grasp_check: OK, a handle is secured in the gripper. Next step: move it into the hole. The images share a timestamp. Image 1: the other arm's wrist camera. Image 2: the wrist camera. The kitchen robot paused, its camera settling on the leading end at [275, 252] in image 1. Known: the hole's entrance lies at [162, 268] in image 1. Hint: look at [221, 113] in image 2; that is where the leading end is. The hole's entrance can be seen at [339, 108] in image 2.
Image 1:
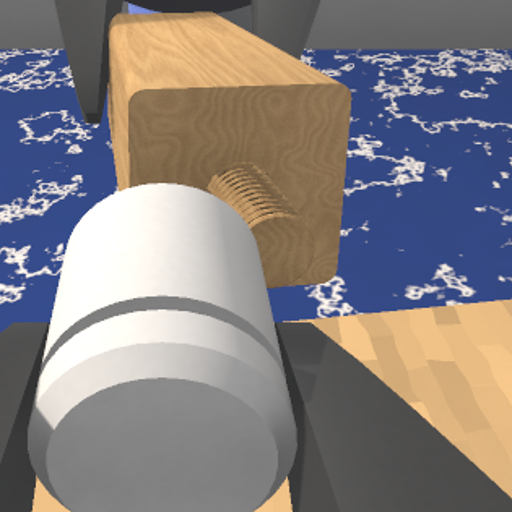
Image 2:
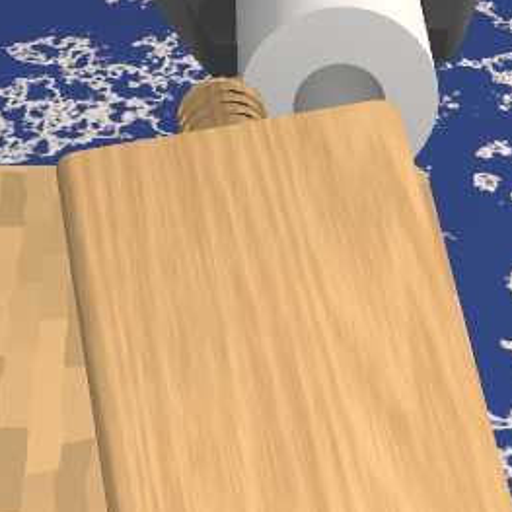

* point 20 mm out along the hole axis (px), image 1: [162, 185]
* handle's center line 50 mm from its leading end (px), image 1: [199, 129]
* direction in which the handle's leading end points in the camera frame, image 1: [0.13, 0.32, -0.94]
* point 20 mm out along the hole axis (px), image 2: [355, 231]
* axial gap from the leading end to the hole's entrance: 1.3 mm
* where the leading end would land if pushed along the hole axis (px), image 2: [221, 106]
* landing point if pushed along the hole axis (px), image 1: [277, 259]

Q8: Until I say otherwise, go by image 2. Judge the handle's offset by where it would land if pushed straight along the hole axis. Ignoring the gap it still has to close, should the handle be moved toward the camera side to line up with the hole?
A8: No

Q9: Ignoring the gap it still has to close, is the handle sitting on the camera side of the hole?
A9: Yes

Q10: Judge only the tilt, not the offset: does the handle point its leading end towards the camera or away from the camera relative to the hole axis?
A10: towards

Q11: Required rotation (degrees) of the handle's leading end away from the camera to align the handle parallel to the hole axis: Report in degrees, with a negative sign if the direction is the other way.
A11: 7.0

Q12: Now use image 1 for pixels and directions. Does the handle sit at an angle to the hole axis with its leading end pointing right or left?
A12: right

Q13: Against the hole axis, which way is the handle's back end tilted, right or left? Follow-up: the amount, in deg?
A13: left, 8.2°
